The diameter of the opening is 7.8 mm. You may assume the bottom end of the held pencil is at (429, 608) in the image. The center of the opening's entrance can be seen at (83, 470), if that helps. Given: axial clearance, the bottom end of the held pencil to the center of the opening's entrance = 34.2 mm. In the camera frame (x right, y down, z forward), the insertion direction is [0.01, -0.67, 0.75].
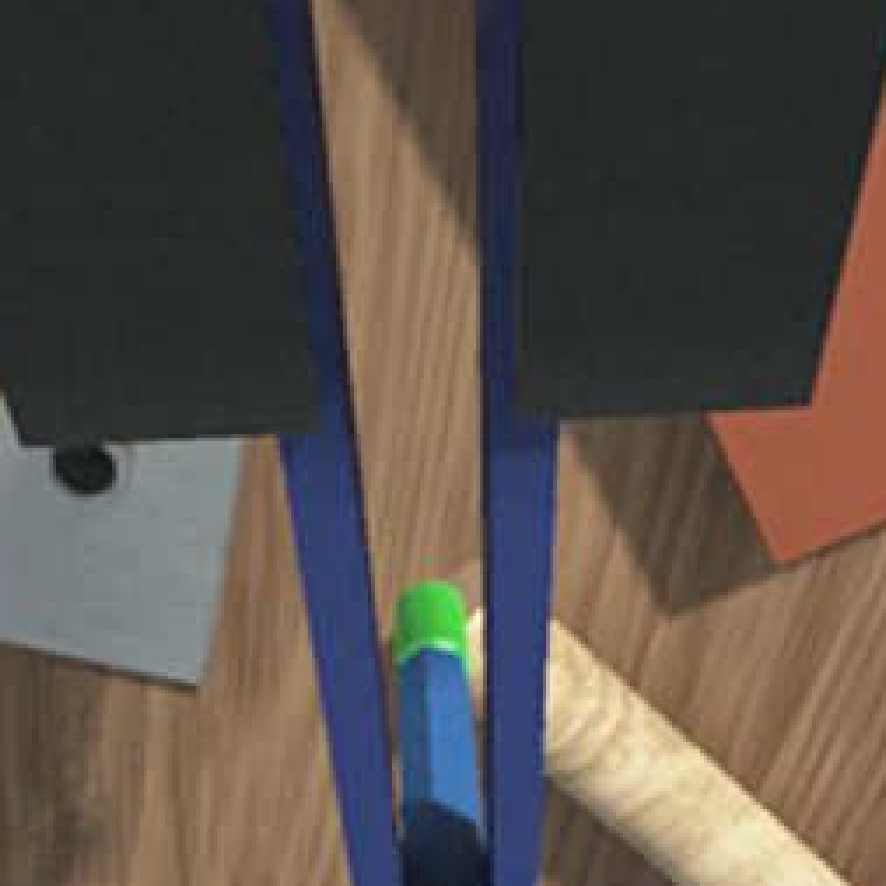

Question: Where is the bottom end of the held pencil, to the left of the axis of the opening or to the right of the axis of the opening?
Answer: Right

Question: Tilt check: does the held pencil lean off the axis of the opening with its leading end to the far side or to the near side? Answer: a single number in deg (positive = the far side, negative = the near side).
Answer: 5.6

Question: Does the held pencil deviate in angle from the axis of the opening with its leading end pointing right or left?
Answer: Left

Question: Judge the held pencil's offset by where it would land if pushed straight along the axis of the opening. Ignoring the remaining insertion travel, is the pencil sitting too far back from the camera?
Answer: No.

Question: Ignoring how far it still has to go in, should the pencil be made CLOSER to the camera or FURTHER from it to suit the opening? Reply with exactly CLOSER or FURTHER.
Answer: FURTHER

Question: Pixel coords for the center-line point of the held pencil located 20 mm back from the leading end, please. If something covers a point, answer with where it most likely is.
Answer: (435, 712)

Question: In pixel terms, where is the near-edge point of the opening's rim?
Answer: (87, 442)

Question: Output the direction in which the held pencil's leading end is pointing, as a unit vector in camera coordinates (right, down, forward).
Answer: [-0.05, -0.60, 0.80]

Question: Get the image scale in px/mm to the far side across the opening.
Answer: 7.1

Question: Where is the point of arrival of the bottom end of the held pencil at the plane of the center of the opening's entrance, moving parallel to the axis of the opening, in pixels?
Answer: (440, 454)

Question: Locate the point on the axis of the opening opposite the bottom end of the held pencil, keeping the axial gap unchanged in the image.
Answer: (12, 625)
